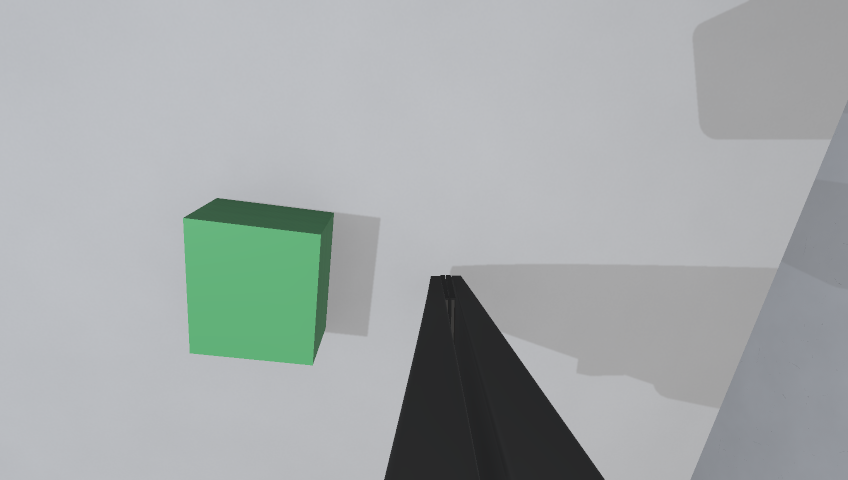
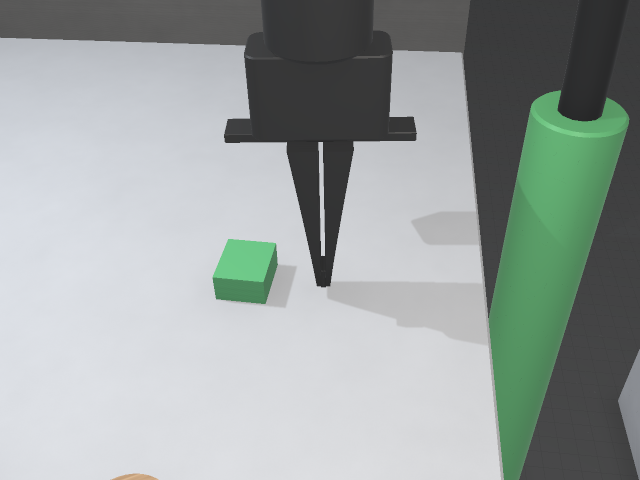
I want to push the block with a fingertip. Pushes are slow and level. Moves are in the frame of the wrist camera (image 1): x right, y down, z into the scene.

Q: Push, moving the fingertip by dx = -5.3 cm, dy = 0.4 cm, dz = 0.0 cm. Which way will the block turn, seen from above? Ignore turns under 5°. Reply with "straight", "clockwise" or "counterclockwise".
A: clockwise

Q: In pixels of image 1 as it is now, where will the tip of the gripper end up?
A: [280, 311]

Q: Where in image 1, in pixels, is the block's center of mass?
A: [264, 280]

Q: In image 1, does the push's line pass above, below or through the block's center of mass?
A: Below it
